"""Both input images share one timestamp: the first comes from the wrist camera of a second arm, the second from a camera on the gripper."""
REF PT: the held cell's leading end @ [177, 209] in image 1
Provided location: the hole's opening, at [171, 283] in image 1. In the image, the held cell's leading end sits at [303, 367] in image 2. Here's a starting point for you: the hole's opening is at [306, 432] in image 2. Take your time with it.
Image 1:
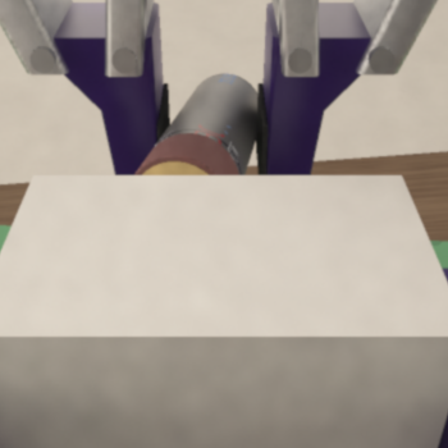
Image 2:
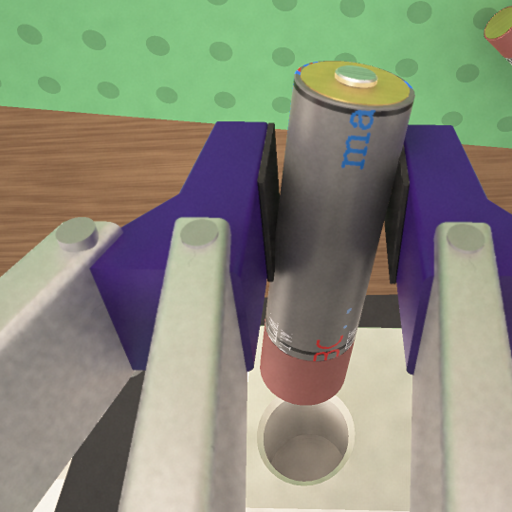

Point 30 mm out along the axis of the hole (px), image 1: [180, 182]
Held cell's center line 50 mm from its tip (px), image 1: [217, 128]
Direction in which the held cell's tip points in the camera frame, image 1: [-0.13, 0.53, -0.84]
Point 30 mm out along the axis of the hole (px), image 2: [303, 363]
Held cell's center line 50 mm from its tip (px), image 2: [339, 166]
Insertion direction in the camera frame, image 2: [-0.01, 0.78, 0.63]
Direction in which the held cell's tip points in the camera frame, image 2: [-0.15, 0.85, 0.51]
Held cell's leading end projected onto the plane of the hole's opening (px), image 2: [305, 423]
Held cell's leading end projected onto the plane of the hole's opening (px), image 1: [170, 295]
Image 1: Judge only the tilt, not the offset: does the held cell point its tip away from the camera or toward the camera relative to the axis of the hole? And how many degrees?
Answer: Toward, 7°
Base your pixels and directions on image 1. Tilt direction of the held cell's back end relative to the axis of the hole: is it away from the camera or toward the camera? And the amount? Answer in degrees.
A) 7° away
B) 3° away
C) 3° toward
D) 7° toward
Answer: A
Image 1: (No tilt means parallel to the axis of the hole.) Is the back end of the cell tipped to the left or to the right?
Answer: right
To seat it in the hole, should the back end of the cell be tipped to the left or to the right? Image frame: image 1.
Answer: left
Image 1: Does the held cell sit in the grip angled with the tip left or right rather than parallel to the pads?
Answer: Left
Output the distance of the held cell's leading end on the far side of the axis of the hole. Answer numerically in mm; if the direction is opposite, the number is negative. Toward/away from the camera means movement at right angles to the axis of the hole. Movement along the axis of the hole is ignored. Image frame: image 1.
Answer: 2.2
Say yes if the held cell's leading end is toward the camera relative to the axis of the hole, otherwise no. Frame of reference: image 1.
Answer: No
